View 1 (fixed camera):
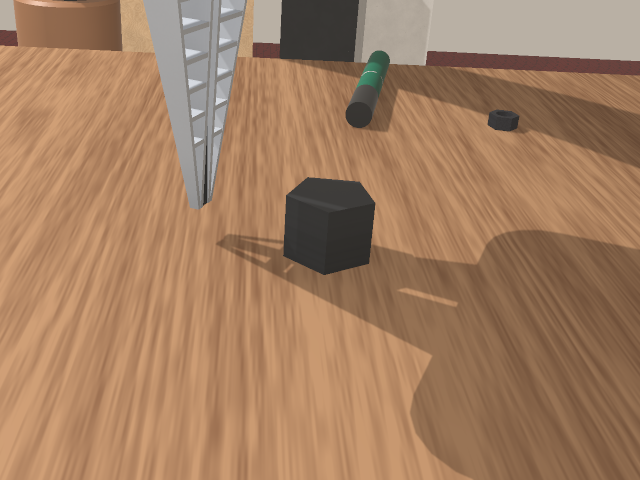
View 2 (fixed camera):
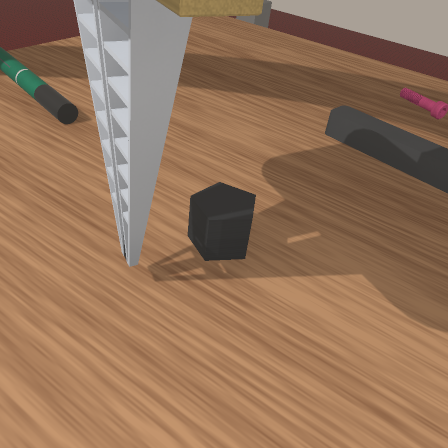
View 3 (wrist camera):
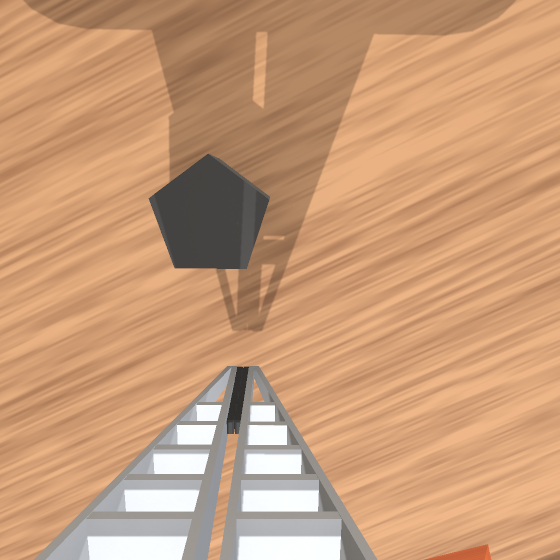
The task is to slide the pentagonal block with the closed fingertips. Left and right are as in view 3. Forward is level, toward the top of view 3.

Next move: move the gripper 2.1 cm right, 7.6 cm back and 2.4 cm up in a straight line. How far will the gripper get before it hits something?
All the way
